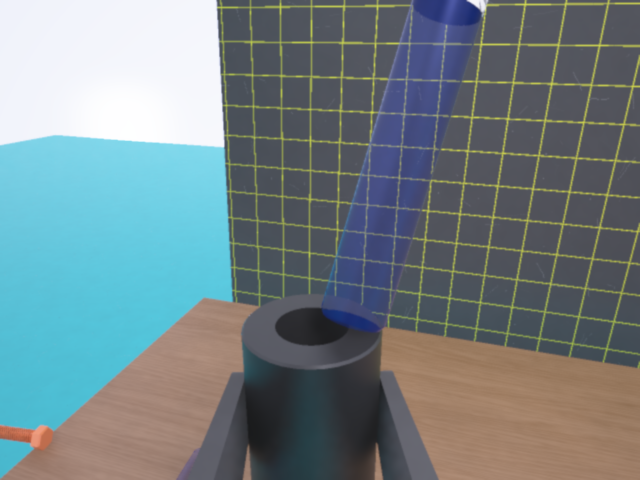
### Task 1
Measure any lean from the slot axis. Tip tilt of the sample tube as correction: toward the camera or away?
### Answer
As correction, the tip should be tilted 15° away from the camera.
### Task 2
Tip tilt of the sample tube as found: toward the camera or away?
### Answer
As found, the tip is tilted 15° toward the camera.
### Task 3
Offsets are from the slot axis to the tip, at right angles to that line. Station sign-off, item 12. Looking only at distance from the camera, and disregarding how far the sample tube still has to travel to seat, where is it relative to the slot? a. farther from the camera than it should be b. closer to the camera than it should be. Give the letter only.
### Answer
b
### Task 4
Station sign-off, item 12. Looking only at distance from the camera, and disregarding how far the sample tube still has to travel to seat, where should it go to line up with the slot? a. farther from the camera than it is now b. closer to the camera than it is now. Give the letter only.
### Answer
a
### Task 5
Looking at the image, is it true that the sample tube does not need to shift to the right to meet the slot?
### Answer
Yes
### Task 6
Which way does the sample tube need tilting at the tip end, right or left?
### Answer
Right
